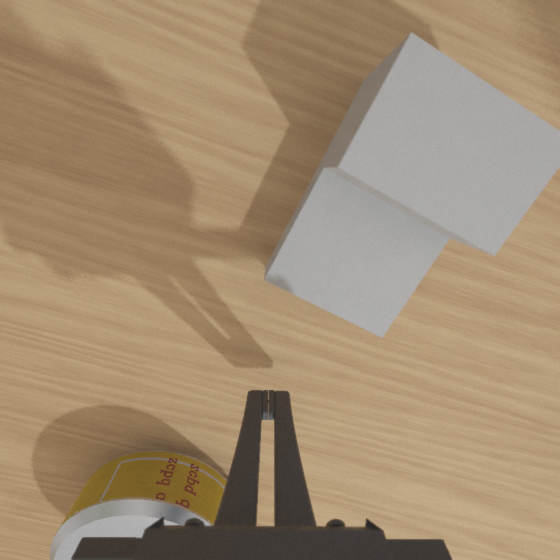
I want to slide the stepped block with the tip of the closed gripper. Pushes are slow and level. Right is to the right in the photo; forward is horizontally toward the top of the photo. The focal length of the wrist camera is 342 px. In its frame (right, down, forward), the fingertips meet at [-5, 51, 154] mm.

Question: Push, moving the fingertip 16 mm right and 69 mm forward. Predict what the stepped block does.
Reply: It slides, and turns clockwise by about 10° (seen from above).

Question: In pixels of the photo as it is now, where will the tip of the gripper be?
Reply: [307, 244]

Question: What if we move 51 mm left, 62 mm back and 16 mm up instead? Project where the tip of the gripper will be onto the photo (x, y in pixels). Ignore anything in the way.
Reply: [158, 529]

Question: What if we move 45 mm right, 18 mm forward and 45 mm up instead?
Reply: [410, 433]

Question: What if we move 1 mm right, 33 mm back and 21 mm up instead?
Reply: [272, 490]
